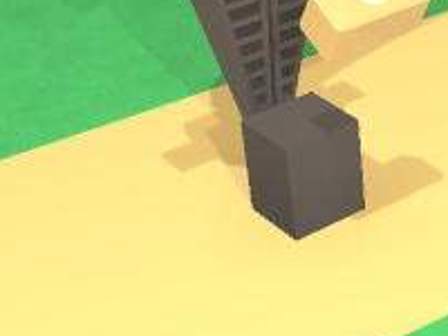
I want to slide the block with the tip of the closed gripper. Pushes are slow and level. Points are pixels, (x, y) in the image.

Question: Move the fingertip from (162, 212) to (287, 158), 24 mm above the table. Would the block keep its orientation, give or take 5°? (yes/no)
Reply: no

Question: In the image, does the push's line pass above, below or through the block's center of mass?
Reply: Above it

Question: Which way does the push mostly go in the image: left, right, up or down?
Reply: right
